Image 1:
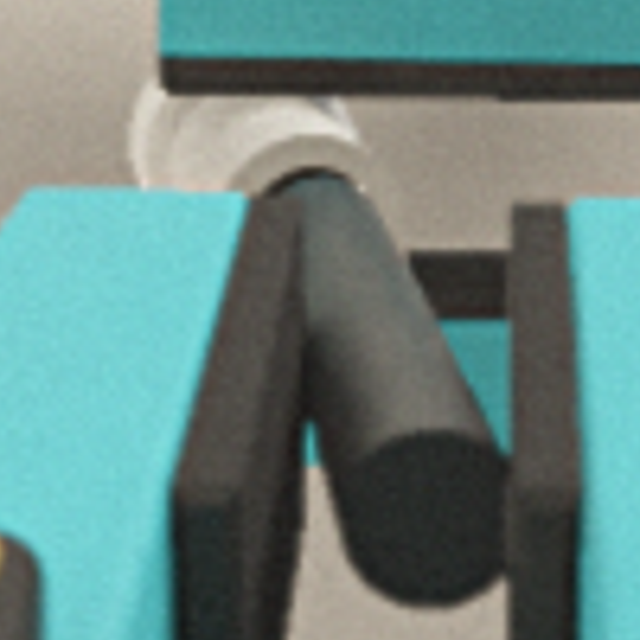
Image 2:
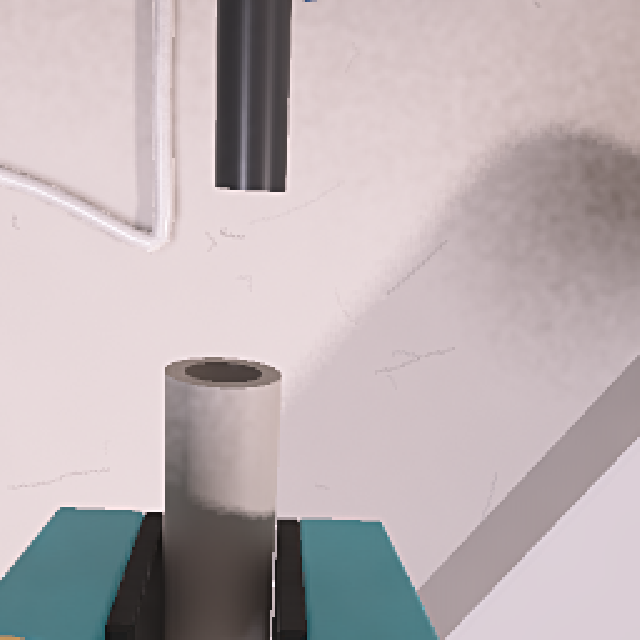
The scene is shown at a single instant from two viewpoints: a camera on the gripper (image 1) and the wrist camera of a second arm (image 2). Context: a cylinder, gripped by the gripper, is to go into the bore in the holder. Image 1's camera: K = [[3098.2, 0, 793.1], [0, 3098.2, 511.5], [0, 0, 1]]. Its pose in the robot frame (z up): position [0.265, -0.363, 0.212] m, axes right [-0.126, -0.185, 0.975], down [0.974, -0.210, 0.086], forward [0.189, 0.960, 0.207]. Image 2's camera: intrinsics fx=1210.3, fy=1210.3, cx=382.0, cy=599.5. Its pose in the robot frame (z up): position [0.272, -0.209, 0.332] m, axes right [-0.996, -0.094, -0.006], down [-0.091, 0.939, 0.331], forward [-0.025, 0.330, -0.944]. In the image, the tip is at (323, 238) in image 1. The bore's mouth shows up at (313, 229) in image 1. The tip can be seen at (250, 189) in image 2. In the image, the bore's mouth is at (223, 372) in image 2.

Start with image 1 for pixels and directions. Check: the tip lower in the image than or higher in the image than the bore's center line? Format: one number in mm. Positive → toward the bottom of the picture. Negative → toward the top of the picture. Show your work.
Tip at (323, 238), bore at (313, 229)
Gap along the axis ≈ 16.0 mm
Pushed straight in, it lands at (283, 195)
Its miss has a component of 35.8 px toward the top of the picture
Scale that way ≈ 17.98 px/mm
Offset = 35.8 / 17.98 = 2.0 mm
Answer: -2.0
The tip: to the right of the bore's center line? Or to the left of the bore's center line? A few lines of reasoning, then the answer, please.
Tip at (323, 238), bore at (313, 229)
Gap along the axis ≈ 16.0 mm
Pushed straight in, it lands at (283, 195)
Its miss has a component of 28.6 px to the left
Scale that way ≈ 18.16 px/mm
Offset = 28.6 / 18.16 = 1.6 mm
Answer: left
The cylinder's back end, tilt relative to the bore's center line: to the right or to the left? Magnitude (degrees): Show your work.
Tip at (323, 238)
50 mm back along its center line: (412, 466)
If it were straight, that would be at (515, 451)
The difference has a component of 103.0 px to the left
At about 28.19 px/mm, that's 103.0 / 28.19 = 3.7 mm
Its back end leans asin(3.7 / 50) = 4° that way, so its tip points to the right
Answer: left, 4 deg
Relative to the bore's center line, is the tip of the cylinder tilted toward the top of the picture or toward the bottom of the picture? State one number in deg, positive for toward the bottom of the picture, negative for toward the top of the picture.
0
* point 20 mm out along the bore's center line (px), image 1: (367, 289)
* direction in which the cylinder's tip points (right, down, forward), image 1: [-0.21, -0.24, 0.95]
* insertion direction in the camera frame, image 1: [-0.28, -0.23, 0.93]
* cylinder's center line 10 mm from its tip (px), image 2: (253, 65)
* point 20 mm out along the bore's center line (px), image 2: (229, 141)
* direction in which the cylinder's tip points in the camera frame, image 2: [-0.06, 0.93, 0.36]
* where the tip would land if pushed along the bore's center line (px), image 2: (245, 369)
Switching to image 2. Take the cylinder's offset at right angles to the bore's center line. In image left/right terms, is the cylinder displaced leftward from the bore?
No
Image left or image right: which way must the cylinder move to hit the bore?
Image left
